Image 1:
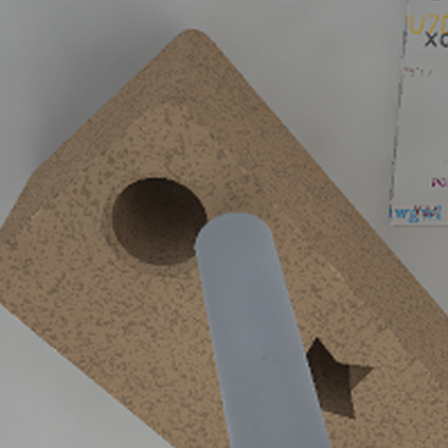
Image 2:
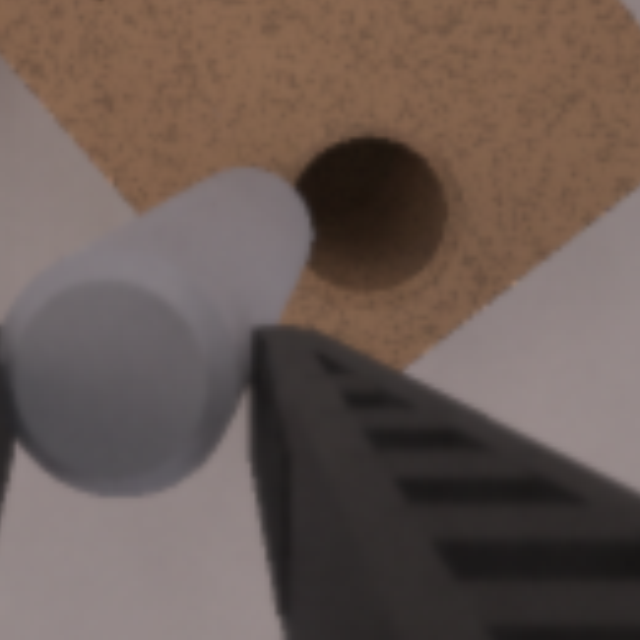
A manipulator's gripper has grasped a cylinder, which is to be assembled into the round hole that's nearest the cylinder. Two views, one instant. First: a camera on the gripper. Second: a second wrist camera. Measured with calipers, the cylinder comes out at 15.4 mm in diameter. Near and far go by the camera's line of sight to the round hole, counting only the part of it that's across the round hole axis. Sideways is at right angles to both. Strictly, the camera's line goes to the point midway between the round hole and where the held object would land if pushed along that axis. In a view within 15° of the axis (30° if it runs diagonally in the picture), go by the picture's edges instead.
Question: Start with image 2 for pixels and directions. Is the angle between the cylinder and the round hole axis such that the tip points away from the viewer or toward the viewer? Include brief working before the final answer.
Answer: Tip at [246, 232]
50 mm back along its center line: [176, 306]
If it were straight, that would be at [293, 410]
The difference has a component of 134.2 px toward the viewer
At about 12.08 px/mm, that's 134.2 / 12.08 = 11.1 mm
Its tail end leans asin(11.1 / 50) = 13° that way, so its tip points away from the viewer
So: away

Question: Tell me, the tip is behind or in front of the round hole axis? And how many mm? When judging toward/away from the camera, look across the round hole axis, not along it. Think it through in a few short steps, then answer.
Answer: Image 2: tip at [246, 232], round hole at [369, 219]
Image 1: tip at [233, 240], round hole at [159, 227]
Let g be the gap along the axis, d the offset away from image 2's camera, and s the offset to the right in image 2
s ≈ -14.0 mm
In image 2 it looks -5.9 mm out along the axis: 0.31 g + 0.94 d + 0.13 s = -5.9
In image 1 it looks -1.7 mm out along the axis: 0.46 g - 0.65 d + 0.6 s = -1.7
Solving: g = 5.8 mm, d = -6.2 mm
So: in front, 6.2 mm

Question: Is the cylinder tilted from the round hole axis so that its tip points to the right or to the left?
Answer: right
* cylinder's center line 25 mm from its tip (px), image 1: [252, 324]
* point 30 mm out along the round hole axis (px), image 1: [138, 304]
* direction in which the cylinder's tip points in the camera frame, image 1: [-0.18, -0.73, 0.66]
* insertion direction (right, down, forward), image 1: [0.00, -0.63, 0.78]
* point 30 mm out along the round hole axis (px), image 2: [420, 302]
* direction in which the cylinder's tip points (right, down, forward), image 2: [0.18, 0.02, 0.98]
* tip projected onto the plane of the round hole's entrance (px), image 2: [242, 218]
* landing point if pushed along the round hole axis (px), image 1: [234, 227]
